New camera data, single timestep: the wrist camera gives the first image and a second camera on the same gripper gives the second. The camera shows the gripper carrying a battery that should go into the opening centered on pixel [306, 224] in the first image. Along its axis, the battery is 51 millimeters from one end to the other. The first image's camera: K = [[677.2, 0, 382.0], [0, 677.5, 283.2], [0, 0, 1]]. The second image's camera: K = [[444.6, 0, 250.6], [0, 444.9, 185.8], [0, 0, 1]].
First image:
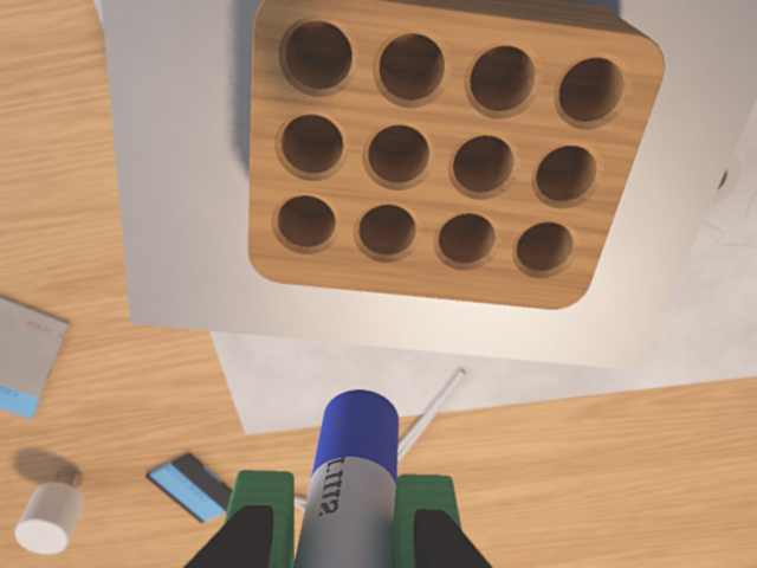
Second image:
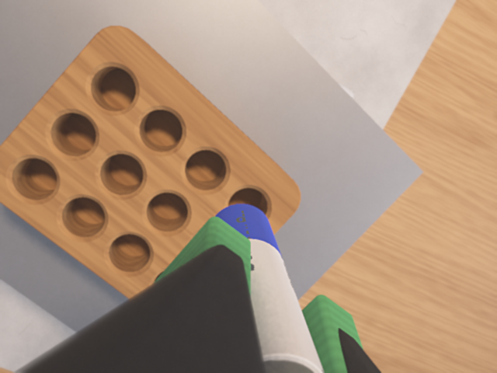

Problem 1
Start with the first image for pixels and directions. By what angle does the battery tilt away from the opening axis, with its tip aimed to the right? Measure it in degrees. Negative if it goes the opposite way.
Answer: 4.3
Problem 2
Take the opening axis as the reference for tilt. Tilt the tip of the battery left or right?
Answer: Left
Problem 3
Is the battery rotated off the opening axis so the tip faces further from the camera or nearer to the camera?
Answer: further
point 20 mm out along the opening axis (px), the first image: [299, 263]
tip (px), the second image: [239, 232]
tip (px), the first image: [361, 419]
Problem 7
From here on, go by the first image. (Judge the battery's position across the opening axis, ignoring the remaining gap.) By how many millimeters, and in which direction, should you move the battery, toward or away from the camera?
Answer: 3.6 mm toward the camera
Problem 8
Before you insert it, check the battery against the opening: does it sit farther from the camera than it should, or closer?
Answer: Farther
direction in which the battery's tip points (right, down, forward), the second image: [-0.11, -0.33, 0.94]
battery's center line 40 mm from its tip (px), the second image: [263, 348]
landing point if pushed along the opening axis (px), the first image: [363, 241]
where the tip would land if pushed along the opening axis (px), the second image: [223, 174]
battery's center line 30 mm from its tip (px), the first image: [346, 548]
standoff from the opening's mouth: 67.8 mm
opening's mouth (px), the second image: [248, 208]
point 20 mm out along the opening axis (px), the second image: [254, 223]
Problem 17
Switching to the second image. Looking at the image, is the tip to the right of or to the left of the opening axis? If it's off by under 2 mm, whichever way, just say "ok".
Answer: left
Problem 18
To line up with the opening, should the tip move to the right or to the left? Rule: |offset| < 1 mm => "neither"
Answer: right
